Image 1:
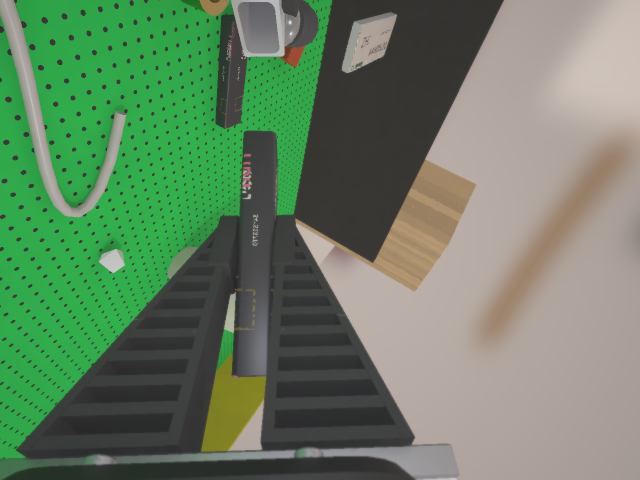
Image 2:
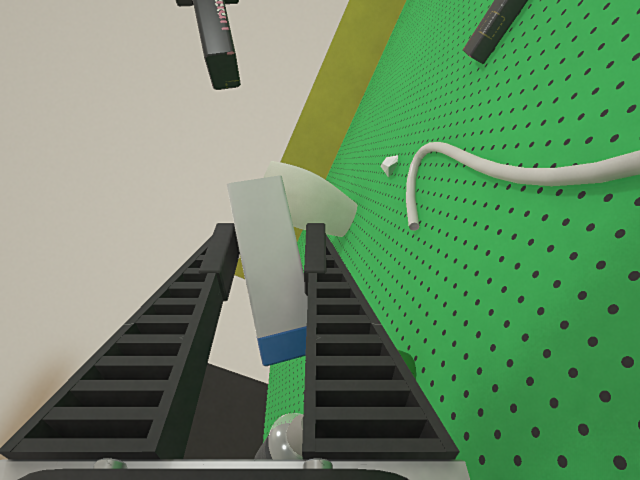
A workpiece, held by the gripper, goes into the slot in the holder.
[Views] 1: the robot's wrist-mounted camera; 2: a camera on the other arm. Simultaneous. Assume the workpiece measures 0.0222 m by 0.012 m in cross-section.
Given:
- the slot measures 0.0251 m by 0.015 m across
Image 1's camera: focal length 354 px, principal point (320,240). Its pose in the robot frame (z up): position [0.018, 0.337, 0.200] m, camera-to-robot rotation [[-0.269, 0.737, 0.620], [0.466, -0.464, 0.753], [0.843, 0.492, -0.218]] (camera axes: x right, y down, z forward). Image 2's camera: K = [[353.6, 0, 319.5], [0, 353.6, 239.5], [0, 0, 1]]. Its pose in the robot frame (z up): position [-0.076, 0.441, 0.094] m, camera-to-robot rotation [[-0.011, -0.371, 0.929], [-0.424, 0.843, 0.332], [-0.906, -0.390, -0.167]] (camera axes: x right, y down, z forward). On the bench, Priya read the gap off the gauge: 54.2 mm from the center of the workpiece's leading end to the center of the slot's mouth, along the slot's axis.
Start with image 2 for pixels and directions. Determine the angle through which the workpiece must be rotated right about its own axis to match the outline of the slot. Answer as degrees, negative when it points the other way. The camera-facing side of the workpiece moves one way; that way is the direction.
4.2
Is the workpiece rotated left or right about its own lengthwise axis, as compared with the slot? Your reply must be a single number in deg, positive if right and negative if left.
-4.2
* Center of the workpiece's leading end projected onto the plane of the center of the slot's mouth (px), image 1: (265,39)
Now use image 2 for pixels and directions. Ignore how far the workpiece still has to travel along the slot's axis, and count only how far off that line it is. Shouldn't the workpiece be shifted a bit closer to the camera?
Yes
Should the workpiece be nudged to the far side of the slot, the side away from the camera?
No
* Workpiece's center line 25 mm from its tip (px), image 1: (260,205)
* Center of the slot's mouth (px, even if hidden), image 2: (254,193)
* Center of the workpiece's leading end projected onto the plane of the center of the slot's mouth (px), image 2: (250,198)
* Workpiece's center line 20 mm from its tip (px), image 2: (215,30)
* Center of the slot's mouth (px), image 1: (259,29)
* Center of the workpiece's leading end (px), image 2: (224,73)
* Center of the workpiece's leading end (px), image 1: (261,146)
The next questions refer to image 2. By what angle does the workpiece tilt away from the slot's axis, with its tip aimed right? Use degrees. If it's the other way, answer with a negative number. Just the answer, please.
0.0
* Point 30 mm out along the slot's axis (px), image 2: (238,120)
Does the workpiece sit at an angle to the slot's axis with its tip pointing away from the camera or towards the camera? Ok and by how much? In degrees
0.0°
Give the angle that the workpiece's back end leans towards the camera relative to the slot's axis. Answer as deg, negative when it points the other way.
0.0
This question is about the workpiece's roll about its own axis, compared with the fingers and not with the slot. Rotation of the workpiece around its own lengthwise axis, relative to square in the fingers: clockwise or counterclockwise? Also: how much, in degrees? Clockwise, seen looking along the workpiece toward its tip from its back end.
3.3° clockwise
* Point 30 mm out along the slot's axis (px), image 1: (257,87)
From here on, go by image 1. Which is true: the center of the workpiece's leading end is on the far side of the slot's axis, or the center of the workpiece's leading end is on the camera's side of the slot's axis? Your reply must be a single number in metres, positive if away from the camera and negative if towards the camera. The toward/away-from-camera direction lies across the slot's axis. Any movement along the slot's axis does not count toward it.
0.0045
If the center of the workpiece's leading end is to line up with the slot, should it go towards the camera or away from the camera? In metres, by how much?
0.0045 m towards
